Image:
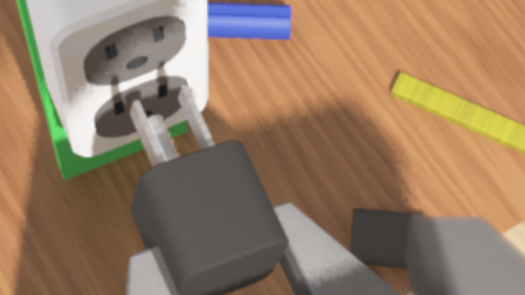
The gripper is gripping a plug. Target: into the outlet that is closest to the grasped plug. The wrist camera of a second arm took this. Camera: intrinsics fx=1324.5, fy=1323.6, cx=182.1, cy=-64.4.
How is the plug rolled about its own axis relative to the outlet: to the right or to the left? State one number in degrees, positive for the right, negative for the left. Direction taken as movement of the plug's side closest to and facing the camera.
10

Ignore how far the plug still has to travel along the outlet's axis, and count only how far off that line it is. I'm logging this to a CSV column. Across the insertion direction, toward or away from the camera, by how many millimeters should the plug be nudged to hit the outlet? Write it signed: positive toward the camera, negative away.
-4.1

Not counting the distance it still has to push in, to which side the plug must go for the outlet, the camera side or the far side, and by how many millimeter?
To the far side, 4.1 mm.

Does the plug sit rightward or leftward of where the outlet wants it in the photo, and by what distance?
Leftward, 1.3 mm

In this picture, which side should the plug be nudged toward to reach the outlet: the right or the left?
It should be nudged toward the right.

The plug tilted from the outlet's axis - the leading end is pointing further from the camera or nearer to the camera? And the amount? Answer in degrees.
2° nearer
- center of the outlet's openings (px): (135, 52)
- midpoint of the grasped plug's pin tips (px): (155, 107)
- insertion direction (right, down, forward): [-0.39, -0.78, 0.50]
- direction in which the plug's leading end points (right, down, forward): [-0.39, -0.79, 0.47]

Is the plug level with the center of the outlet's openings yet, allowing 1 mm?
no
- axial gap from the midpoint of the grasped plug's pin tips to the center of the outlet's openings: 17.8 mm
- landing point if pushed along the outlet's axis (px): (128, 47)
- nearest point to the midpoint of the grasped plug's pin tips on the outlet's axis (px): (162, 111)
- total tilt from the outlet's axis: 2°
